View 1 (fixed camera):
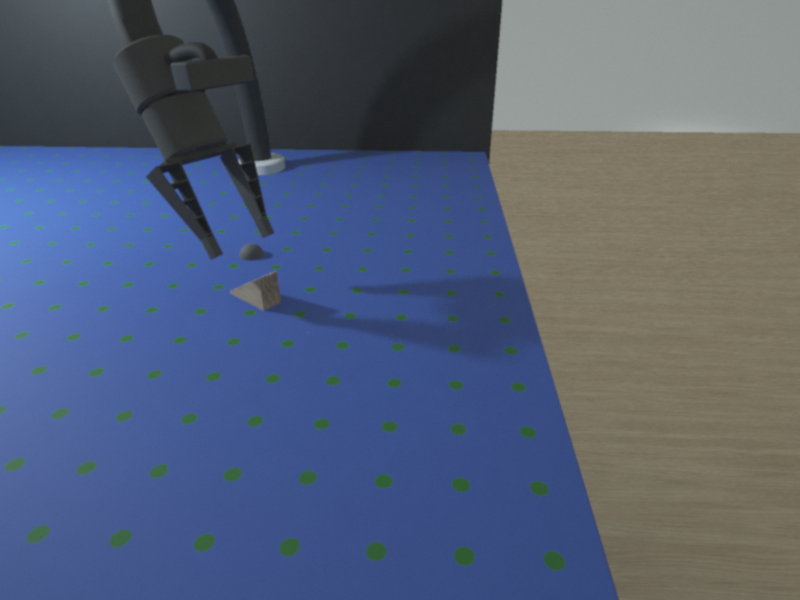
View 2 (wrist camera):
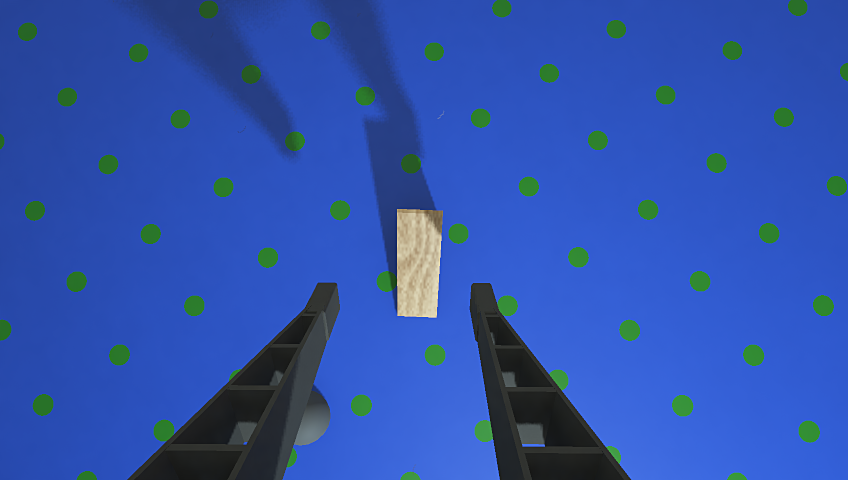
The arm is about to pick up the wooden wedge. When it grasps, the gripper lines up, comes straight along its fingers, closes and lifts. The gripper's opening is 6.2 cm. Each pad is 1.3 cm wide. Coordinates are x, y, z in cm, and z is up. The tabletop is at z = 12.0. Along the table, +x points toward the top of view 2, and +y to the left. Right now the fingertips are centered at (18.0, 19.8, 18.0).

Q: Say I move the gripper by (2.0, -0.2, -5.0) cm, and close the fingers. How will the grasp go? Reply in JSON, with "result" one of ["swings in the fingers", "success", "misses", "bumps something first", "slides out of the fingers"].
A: {"result": "success"}

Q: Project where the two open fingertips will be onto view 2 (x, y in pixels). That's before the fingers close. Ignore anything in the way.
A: (363, 256) and (463, 256)

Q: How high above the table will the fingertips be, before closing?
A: 0.9 cm

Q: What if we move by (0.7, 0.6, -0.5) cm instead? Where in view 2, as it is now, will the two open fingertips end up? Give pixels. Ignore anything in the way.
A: (329, 279) and (455, 280)

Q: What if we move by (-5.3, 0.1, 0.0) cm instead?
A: (335, 411) and (469, 412)
